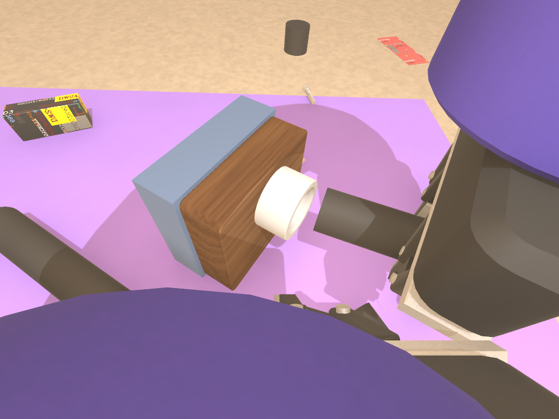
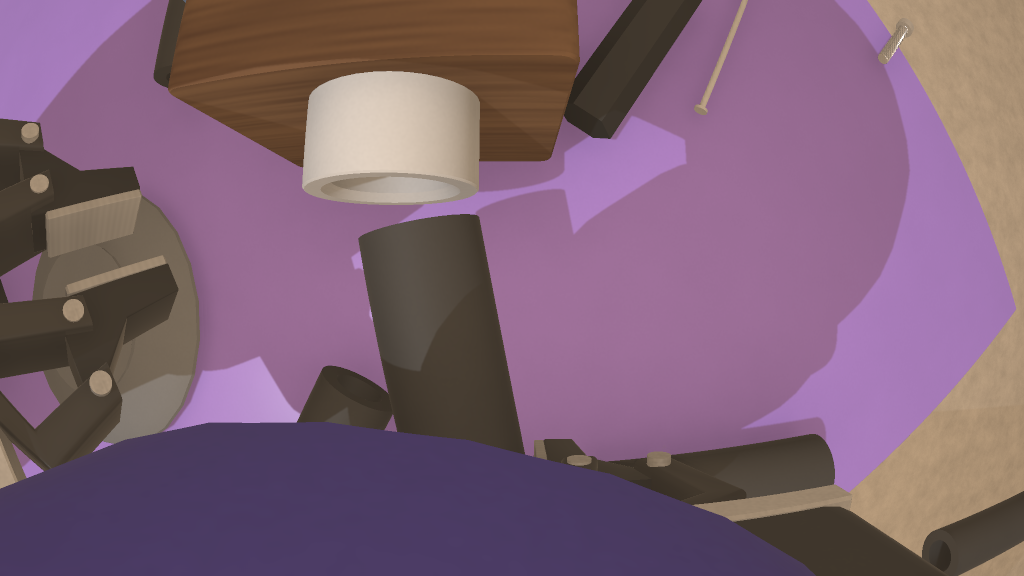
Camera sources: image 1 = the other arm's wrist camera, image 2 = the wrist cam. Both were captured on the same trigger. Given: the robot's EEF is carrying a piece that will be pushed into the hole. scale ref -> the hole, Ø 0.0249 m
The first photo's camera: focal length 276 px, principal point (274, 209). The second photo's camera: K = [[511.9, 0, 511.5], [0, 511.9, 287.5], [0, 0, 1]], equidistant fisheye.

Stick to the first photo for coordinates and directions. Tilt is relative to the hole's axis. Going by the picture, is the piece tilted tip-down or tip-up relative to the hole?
tip-down
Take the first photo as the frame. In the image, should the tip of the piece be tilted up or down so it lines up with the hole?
up
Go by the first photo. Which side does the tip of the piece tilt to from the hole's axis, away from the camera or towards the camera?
Towards
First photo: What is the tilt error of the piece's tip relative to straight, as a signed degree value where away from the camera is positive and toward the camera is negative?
-7°
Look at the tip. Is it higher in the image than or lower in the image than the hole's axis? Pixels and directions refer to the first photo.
Higher
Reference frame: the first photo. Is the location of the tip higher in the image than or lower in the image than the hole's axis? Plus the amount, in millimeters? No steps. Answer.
5.4 mm higher
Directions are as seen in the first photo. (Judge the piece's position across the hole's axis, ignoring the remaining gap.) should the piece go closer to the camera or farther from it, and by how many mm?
closer to the camera, 3.1 mm
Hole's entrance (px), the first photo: (302, 211)
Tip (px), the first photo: (320, 209)
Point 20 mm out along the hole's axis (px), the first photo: (335, 228)
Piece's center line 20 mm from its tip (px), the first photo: (356, 221)
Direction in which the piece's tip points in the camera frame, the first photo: [-0.93, -0.32, 0.17]
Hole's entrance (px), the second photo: (390, 191)
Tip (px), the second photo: (418, 228)
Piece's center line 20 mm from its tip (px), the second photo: (437, 327)
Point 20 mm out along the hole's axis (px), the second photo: (389, 289)
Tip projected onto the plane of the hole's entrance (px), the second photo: (419, 189)
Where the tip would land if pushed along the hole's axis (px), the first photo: (307, 202)
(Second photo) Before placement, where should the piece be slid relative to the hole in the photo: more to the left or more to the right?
It should be slid more to the left.
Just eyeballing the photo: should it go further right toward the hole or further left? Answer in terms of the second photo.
It should go further left.
